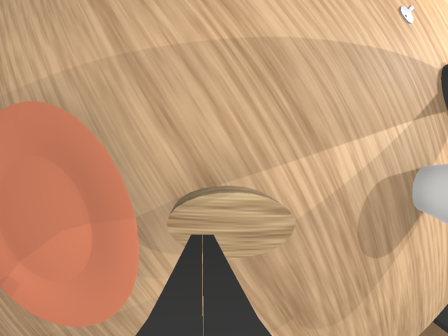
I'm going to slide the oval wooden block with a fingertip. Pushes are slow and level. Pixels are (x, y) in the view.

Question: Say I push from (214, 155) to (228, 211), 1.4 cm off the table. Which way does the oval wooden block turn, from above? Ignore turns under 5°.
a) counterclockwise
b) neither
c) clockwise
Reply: b
